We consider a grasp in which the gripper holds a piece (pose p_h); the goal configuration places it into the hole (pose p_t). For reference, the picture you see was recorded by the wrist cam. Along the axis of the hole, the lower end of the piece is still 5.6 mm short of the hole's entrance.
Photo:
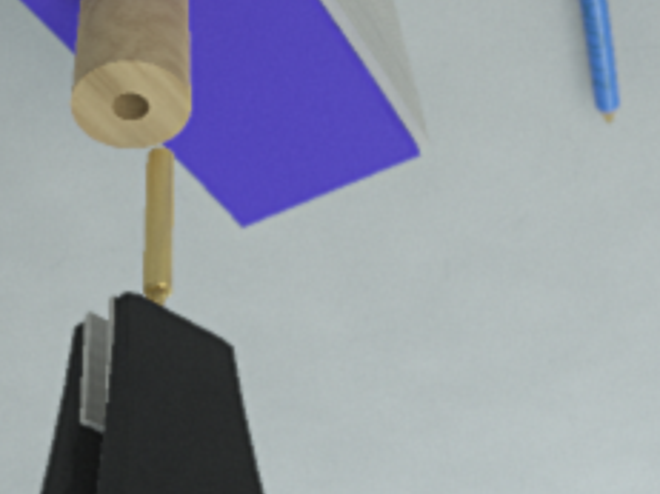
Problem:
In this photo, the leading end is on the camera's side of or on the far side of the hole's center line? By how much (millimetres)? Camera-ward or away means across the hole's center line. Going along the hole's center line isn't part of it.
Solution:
Far side, 3.5 mm
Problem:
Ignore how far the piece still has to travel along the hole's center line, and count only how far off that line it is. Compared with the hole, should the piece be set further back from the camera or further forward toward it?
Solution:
Further forward
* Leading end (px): [160, 154]
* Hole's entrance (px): [130, 106]
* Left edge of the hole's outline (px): [111, 106]
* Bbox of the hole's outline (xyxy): [111, 92, 149, 120]
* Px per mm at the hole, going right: 7.4
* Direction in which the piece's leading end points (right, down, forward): [0.02, -0.84, 0.54]
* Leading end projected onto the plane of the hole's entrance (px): [160, 126]
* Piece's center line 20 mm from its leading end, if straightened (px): [159, 271]
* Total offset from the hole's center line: 5.4 mm
